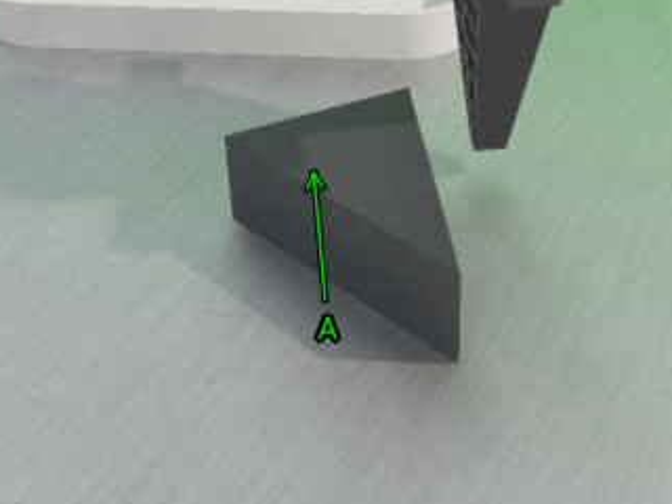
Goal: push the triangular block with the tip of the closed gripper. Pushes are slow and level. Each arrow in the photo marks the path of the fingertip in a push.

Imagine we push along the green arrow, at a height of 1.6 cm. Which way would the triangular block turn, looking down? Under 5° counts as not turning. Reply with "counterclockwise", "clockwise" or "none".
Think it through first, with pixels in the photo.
The push goes from (325, 300) to (313, 172).
In the photo, it goes mostly up.
The center of mass is at (361, 202). Projected to the push's height, it's at (361, 196).
The push's line passes left of the center of mass.
Pushing up, left of the center of mass, turns it clockwise.
Answer: clockwise
